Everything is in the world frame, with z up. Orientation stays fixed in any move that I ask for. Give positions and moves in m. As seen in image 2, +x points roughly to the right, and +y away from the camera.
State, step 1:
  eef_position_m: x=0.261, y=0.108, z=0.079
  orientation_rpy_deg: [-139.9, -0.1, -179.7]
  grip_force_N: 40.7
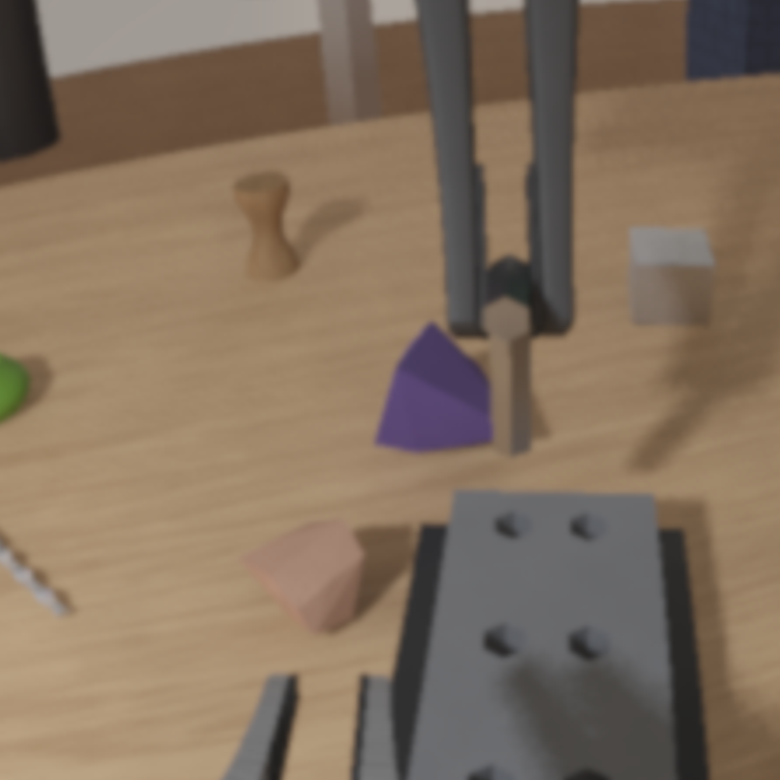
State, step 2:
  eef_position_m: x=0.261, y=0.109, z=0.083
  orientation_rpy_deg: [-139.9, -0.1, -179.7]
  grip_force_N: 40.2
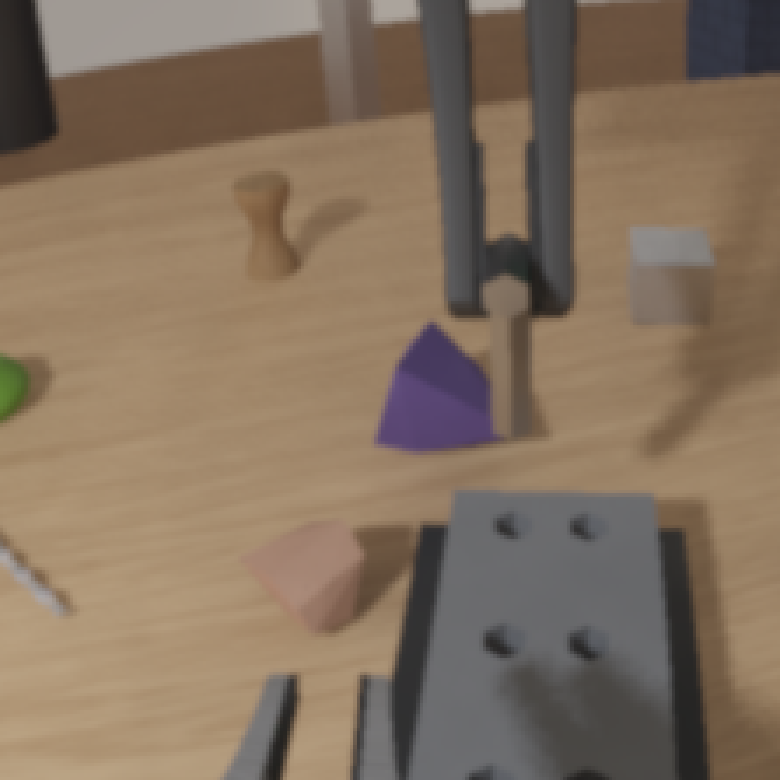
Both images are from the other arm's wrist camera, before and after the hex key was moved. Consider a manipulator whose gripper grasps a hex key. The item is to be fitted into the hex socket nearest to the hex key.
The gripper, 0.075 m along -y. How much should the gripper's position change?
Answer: x=0.000, y=-0.075, z=0.000
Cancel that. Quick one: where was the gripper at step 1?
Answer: x=0.261, y=0.108, z=0.079
